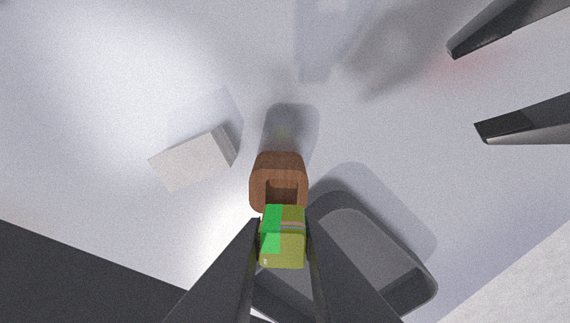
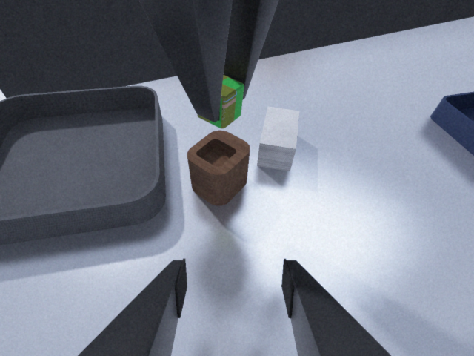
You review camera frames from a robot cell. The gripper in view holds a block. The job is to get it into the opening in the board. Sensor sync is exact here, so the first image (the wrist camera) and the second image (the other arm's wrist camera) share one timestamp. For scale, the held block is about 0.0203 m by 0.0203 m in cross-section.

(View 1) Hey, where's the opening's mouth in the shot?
[281, 193]

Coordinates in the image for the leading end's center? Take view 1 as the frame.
[284, 220]

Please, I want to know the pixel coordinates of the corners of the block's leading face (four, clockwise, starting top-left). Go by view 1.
[265, 204], [302, 205], [301, 235], [266, 234]

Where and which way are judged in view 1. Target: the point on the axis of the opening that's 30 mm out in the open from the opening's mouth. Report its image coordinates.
[281, 222]

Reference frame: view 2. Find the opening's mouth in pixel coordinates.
[216, 152]

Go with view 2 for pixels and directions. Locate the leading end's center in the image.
[219, 116]

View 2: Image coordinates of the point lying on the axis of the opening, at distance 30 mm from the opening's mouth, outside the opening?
[215, 117]

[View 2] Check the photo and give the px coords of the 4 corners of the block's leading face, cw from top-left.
[197, 116], [216, 103], [240, 115], [222, 129]

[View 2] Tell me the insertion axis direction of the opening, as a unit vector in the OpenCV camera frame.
[-0.02, 0.65, 0.76]

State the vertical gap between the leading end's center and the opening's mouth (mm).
34 mm

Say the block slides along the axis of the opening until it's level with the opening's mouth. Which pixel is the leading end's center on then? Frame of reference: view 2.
[220, 156]

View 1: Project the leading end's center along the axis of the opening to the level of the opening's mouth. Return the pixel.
[283, 187]

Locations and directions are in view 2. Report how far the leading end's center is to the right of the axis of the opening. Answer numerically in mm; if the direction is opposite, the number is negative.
+3

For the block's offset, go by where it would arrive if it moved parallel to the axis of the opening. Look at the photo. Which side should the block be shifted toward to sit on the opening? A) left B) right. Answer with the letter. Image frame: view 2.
A

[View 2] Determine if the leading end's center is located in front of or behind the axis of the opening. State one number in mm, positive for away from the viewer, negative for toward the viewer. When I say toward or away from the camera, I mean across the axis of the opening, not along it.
-4

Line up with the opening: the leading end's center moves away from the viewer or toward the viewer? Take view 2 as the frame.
away
